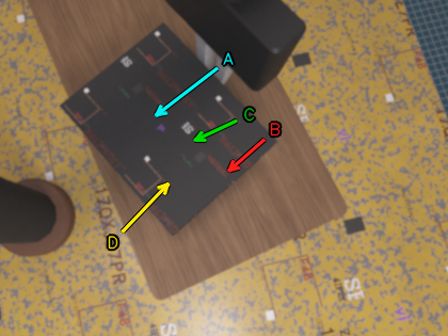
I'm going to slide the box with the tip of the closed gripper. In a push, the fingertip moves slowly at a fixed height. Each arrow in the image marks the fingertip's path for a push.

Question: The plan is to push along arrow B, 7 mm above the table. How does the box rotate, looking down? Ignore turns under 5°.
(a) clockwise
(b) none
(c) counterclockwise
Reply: a
